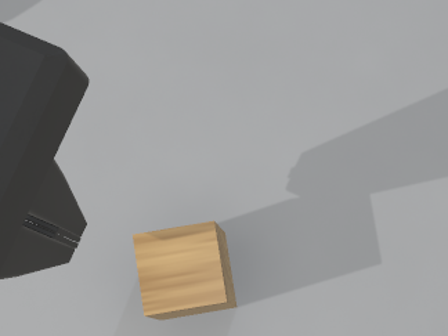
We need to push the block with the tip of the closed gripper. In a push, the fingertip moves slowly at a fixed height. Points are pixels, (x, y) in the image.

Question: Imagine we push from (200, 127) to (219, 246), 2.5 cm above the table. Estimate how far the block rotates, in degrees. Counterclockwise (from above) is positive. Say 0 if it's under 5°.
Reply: -38
